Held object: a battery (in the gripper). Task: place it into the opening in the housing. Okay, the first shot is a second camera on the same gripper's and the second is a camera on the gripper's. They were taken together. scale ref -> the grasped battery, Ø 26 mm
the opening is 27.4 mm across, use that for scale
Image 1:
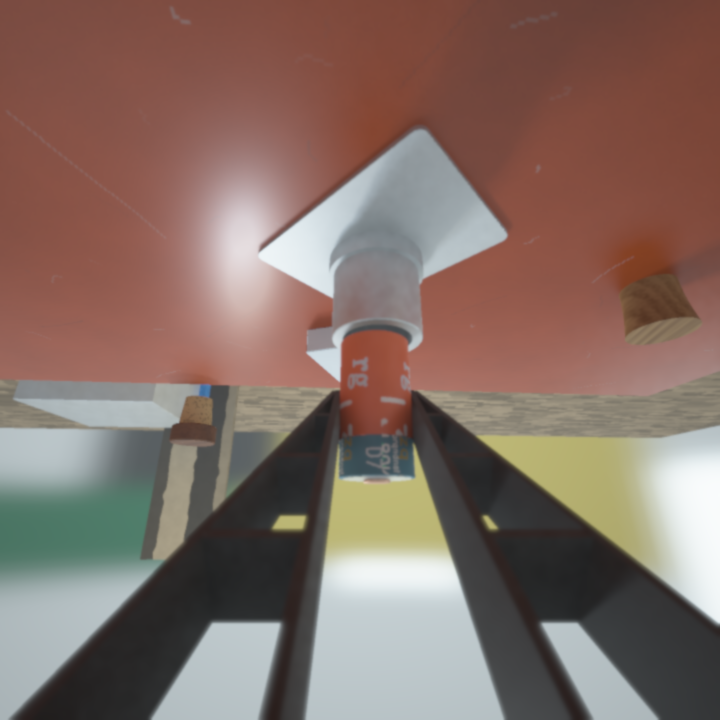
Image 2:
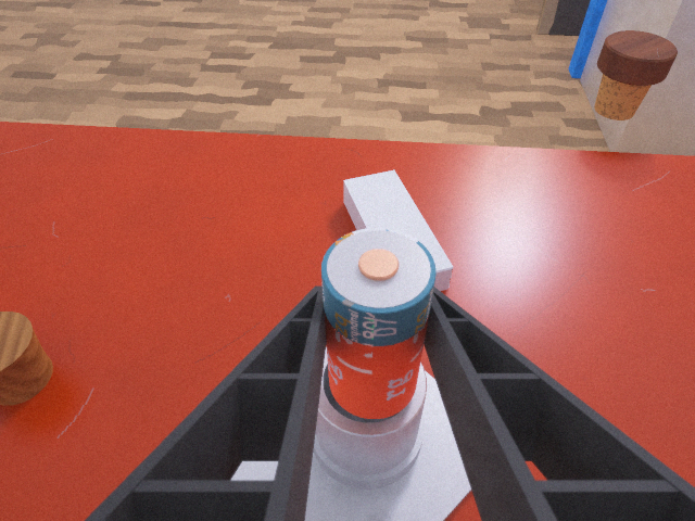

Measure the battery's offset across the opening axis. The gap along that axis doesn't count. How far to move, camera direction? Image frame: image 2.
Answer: 0.7 mm away from the camera.

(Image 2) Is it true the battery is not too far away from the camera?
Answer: Yes

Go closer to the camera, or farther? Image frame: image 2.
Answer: Farther.

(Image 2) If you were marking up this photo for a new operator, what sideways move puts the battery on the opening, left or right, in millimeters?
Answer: Left, 1.3 mm

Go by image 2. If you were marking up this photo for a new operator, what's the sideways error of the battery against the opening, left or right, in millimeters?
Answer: Right, 1.3 mm
